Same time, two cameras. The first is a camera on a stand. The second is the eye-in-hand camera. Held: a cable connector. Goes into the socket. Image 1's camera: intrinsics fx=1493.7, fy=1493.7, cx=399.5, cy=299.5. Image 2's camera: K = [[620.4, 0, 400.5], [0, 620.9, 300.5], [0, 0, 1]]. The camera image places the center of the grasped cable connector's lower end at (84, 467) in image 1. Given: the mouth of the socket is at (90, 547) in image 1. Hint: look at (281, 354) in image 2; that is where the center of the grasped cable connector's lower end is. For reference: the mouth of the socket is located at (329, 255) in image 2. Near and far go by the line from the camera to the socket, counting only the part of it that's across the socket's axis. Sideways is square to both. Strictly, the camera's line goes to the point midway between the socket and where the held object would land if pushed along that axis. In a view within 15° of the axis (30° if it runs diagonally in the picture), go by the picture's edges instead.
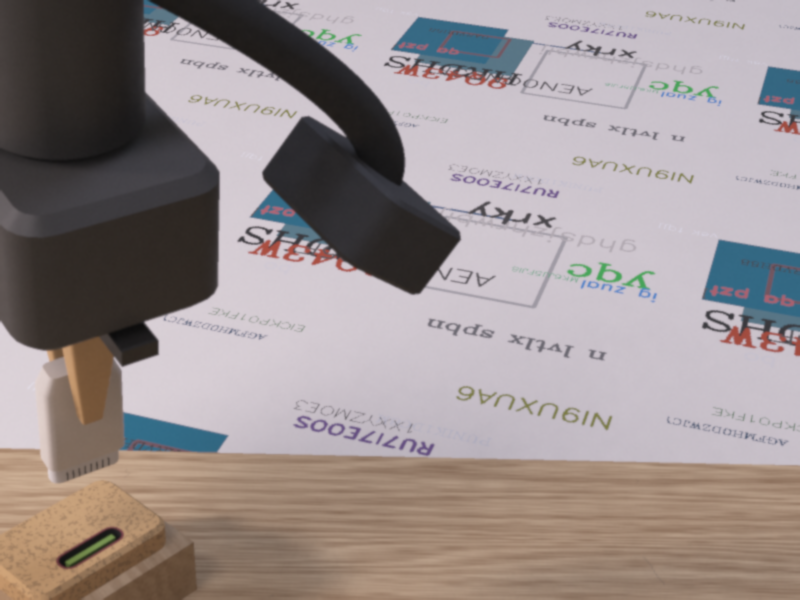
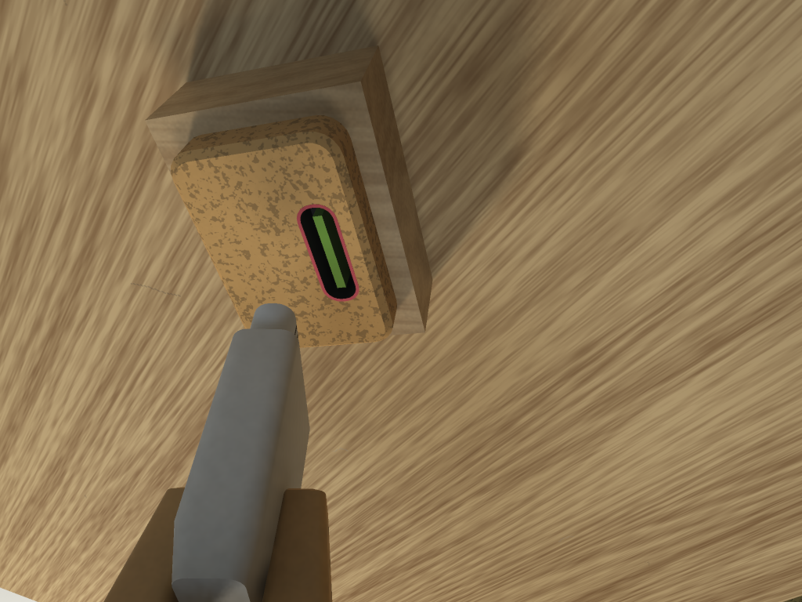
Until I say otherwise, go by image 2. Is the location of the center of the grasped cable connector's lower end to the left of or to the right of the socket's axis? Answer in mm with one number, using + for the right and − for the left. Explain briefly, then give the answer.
Tip at (281, 354), socket at (329, 255)
Gap along the axis ≈ 31.2 mm
Pushed straight in, it lands at (322, 249)
Its miss has a component of 8.3 px to the left
Scale that way ≈ 4.89 px/mm
Offset = 8.3 / 4.89 = 1.7 mm
=> -1.7
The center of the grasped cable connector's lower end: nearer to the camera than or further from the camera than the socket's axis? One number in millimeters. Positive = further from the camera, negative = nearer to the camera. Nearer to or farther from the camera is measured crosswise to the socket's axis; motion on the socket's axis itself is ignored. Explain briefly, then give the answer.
Image 2: tip at (281, 354), socket at (329, 255)
Image 1: tip at (84, 467), socket at (90, 547)
Let g be the gap along the axis, d the offset away from image 2's camera, and s the offset to the right in image 2
s ≈ -1.7 mm
In image 2 it looks 18.3 mm out along the axis: 0.61 g + 0.79 d + 0.01 s = 18.3
In image 1 it looks 1.0 mm across the axis (right is positive): -1.0 d - 0.02 s = 1.0
Solving: g = 31.3 mm, d = -1.0 mm
=> -1.0
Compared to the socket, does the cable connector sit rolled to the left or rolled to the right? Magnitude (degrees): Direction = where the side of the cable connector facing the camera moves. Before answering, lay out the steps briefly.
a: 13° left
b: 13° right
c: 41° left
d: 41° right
Across its tip, its midline runs from (261, 354) to (300, 354)
Matched to the socket, that would run from (262, 357) to (299, 351)
So it's rolled about 13° to the right
=> b
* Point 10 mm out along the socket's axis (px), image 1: (87, 523)
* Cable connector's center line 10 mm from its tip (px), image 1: (82, 444)
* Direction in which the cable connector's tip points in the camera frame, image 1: [-0.09, 0.78, 0.62]
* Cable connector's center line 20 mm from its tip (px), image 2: (259, 453)
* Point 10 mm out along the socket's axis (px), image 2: (318, 284)
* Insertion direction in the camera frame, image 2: [0.13, -0.63, 0.77]
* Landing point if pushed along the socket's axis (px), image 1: (93, 543)
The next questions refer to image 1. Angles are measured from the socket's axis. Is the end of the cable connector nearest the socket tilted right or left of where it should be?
left
